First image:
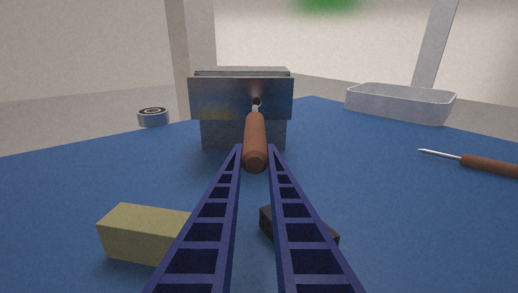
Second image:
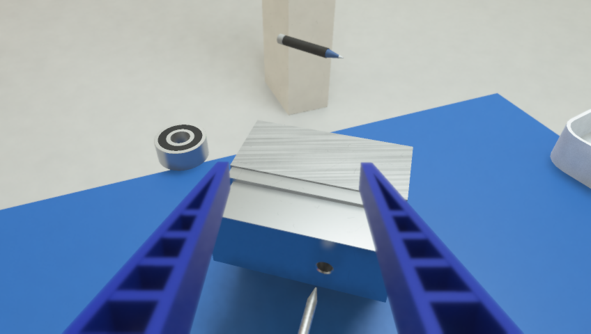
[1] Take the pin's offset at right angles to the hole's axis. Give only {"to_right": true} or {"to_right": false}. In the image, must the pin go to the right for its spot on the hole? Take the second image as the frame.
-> {"to_right": true}
